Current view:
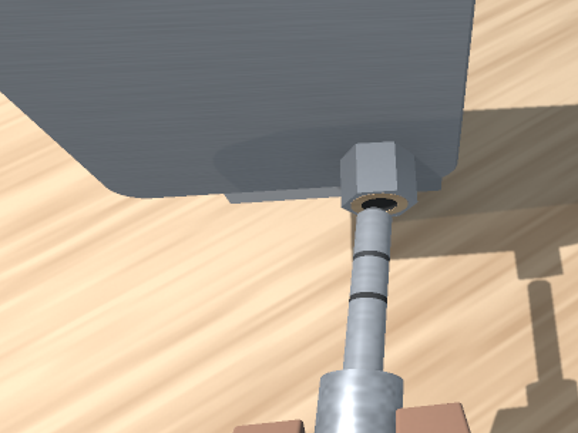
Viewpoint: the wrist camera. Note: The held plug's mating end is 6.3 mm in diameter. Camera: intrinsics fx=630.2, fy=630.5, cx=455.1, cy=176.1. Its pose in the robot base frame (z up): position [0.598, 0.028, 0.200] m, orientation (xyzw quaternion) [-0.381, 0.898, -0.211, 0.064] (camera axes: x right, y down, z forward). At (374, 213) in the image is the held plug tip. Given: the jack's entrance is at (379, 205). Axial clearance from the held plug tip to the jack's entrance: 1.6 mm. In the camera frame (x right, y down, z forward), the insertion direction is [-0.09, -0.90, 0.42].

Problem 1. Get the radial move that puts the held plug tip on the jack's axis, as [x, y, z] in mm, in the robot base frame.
[-0.6, -0.7, 0.0]
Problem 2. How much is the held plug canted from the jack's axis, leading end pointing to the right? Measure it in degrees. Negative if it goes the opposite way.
+6
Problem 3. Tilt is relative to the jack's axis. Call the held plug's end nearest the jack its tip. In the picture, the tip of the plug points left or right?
right
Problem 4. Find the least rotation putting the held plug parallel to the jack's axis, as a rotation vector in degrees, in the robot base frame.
[-5, -6, 5]
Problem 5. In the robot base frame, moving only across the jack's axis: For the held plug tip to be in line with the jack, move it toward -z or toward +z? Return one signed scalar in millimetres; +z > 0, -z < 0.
0.0
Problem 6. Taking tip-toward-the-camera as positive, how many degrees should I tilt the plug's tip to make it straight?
7 degrees
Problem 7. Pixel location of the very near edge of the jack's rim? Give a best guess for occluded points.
(379, 197)
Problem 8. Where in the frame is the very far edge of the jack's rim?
(379, 211)
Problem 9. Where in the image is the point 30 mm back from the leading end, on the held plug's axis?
(362, 380)
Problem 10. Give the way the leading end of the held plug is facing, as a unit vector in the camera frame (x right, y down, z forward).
[0.00, -0.84, 0.54]
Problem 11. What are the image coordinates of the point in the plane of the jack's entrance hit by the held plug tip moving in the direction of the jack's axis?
(374, 205)
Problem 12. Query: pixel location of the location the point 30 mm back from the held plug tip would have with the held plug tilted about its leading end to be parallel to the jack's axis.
(381, 385)
